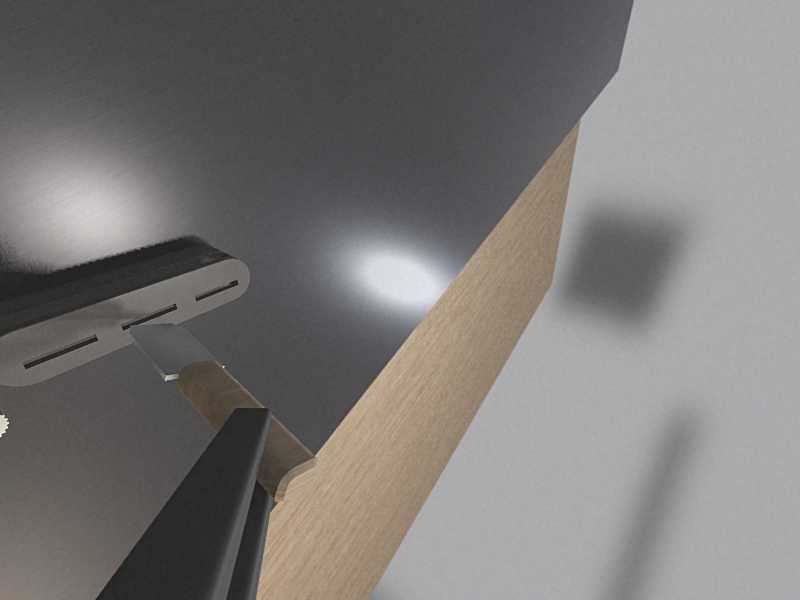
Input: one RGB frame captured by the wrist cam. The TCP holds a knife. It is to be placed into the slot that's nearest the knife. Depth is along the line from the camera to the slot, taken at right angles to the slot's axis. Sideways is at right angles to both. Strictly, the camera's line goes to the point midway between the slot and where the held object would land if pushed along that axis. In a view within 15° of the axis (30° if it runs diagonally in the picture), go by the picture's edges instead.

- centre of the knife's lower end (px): (151, 325)
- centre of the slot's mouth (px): (150, 316)
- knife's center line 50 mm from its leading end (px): (200, 376)
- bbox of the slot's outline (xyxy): [120, 303, 177, 330]
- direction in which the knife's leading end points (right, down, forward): [-0.76, -0.41, 0.50]
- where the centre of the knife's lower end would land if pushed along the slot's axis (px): (144, 319)
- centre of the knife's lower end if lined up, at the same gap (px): (157, 322)
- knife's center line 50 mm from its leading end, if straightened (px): (204, 367)

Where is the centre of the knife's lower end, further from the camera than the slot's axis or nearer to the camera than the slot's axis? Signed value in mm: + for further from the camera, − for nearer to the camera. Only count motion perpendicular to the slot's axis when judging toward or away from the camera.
-1.0

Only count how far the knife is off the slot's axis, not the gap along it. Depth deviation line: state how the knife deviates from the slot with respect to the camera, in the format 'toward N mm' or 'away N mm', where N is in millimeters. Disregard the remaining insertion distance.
toward 1.0 mm

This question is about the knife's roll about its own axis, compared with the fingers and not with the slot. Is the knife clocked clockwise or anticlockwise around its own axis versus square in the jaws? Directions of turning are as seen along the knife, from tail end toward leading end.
clockwise

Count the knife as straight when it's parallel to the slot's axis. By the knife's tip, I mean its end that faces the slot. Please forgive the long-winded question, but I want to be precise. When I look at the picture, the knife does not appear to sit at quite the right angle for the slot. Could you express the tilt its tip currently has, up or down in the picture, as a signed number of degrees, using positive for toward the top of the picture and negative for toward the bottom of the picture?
+4.1°

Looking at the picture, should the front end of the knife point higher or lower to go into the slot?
lower

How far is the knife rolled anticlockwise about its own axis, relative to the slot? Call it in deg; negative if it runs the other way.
-23.8

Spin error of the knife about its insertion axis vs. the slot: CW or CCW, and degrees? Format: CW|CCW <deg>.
CW 23.8
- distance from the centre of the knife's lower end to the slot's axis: 3.1 mm
